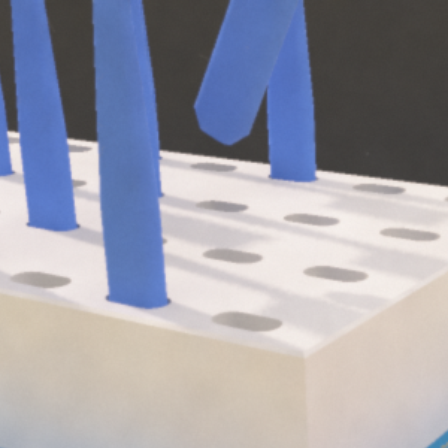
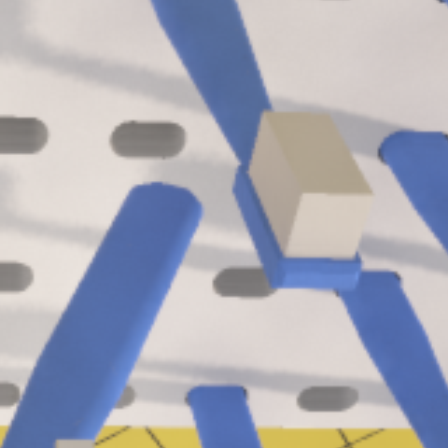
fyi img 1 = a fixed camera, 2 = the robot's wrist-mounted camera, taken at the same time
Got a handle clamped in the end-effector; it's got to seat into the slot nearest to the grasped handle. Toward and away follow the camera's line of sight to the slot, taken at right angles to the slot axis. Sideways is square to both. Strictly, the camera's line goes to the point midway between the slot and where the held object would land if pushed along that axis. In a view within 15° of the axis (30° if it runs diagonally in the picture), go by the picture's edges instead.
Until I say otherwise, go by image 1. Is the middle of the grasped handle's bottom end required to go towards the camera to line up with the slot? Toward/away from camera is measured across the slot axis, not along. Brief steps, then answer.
Image 1: leading end at (216, 135), slot at (232, 256)
Image 2: leading end at (170, 194), slot at (148, 140)
Let g be the gap along the axis, d the offset away from image 1's camera, and s the offset to the right in image 1
s ≈ -2.0 mm
In image 1 it looks 27.6 mm out along the axis: 0.95 g + 0.3 d = 27.6
In image 2 it looks 10.6 mm out along the axis: 0.5 g + 0.85 d + 0.19 s = 10.6
Solving: g = 30.7 mm, d = -5.1 mm
Answer: No
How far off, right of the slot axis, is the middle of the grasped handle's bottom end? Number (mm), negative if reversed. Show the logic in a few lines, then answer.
Leading end at (216, 135), slot at (232, 256)
Gap along the axis ≈ 30.4 mm
Pushed straight in, it lands at (224, 262)
Its miss has a component of 8.5 px left
Scale that way ≈ 4.22 px/mm
Offset = 8.5 / 4.22 = 2.0 mm
Answer: -2.0
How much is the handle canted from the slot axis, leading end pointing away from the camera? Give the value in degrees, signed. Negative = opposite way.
+12
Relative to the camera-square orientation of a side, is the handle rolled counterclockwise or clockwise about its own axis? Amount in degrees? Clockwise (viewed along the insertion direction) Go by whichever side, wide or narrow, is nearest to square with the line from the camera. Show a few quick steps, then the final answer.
Across its leading end, its midline runs from (201, 125) to (231, 144)
Square to the camera, that would run from (198, 128) to (234, 141)
So it's rolled about 29° clockwise
Answer: 29° clockwise
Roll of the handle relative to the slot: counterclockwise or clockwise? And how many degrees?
2° counterclockwise
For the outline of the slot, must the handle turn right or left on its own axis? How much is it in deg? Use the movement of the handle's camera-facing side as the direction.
2° left
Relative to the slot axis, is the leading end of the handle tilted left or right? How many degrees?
22° left
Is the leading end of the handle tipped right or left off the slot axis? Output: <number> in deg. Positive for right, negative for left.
-22
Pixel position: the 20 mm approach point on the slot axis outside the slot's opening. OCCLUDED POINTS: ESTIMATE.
(227, 174)
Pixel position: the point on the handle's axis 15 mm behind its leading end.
(237, 75)
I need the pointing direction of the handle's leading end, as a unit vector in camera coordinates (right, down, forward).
[-0.36, 0.79, 0.50]
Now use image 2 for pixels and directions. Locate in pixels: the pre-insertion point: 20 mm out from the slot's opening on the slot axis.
(164, 189)
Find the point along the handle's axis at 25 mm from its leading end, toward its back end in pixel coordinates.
(133, 268)
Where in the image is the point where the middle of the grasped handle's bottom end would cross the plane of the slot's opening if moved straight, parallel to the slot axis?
(145, 117)
